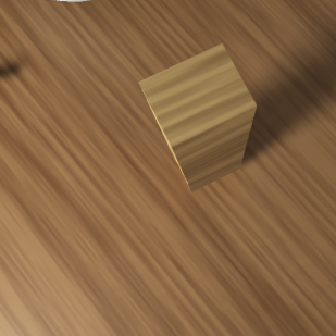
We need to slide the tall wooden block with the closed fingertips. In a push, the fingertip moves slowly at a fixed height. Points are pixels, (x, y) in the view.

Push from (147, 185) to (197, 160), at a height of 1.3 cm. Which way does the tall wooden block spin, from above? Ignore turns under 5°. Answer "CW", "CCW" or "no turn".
no turn
